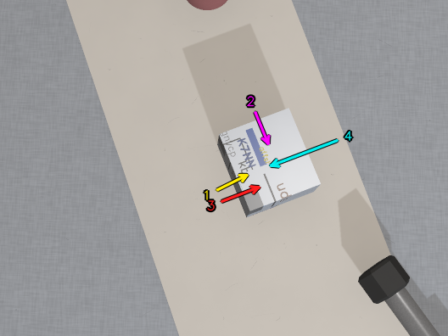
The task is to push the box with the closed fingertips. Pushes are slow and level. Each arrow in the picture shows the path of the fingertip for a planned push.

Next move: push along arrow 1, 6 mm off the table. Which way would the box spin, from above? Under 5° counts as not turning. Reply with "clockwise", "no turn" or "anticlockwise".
no turn

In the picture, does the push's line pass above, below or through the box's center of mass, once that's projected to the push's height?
Through it

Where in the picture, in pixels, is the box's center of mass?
[267, 163]

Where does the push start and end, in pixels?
From [217, 189] to [246, 175]
